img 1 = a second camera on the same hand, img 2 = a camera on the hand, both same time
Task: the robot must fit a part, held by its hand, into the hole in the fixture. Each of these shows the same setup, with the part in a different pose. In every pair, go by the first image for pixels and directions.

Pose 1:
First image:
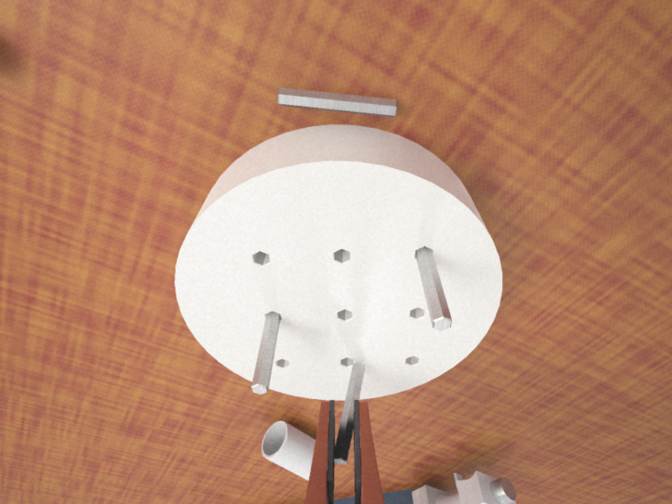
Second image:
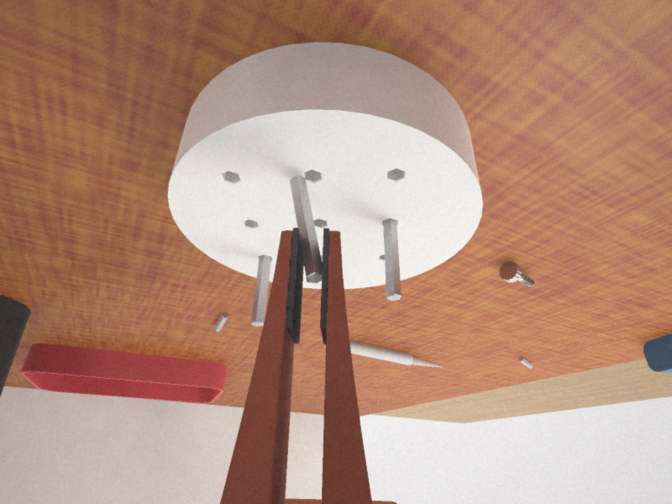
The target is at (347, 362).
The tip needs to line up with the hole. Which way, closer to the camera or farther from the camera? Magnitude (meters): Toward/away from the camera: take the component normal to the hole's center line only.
0.0000 m
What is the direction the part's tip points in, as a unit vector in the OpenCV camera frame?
[0.21, -0.68, 0.71]

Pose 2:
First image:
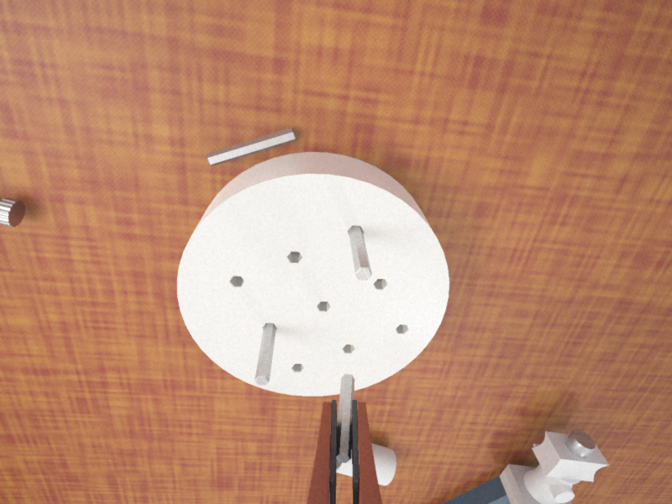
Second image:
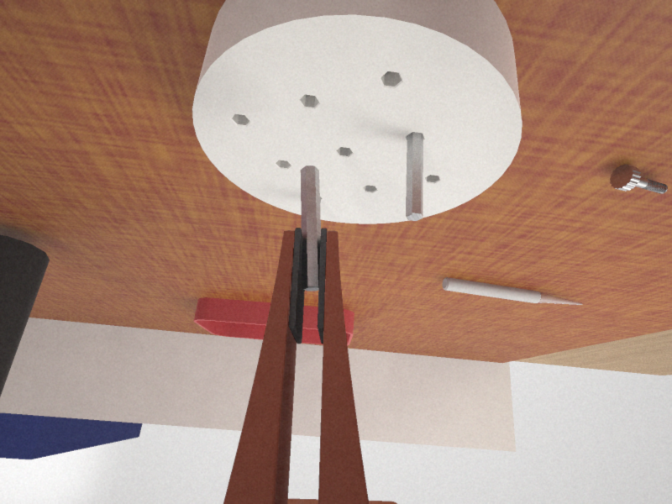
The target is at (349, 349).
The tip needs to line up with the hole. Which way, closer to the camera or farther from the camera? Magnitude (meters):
0.0038 m farther
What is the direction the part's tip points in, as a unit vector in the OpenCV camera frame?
[0.06, -0.44, 0.90]

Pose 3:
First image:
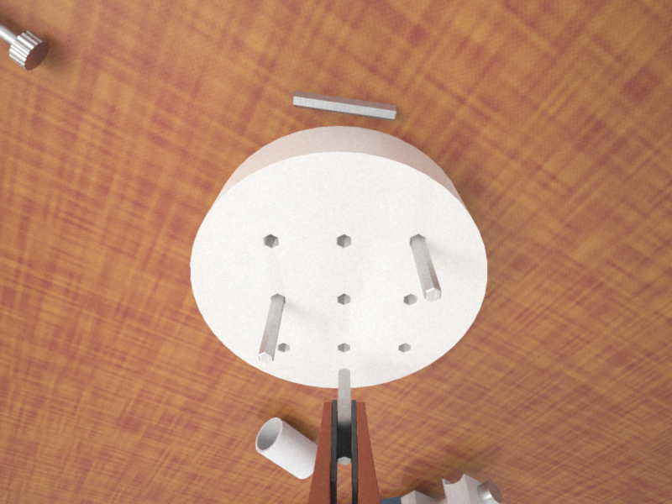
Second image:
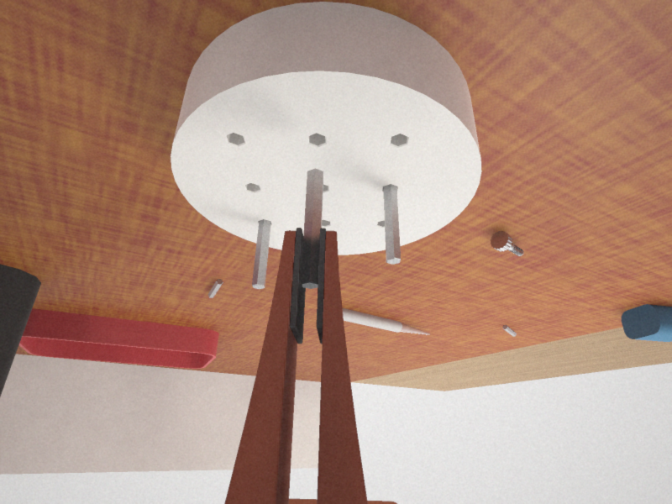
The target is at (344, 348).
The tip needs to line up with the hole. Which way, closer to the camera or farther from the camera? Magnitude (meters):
0.0000 m
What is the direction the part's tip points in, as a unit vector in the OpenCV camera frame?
[0.01, -0.55, 0.83]

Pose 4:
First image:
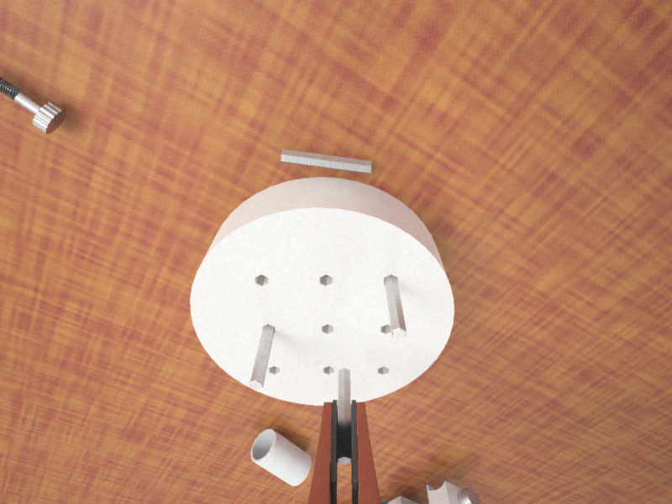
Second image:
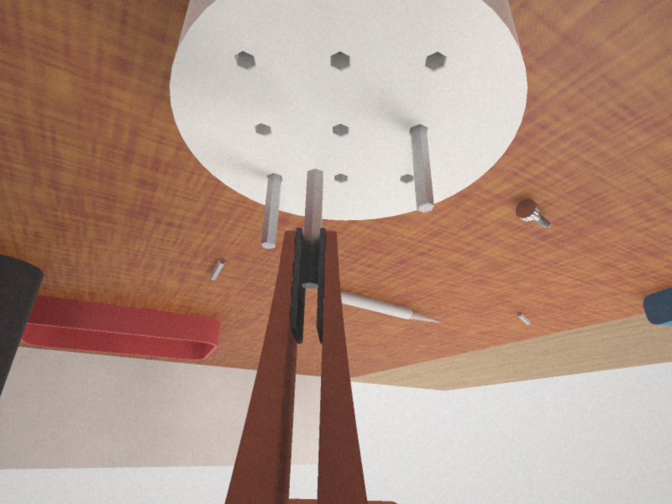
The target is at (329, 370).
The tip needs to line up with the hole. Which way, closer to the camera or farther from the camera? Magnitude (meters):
0.0196 m farther
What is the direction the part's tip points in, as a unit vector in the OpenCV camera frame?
[0.01, -0.55, 0.83]
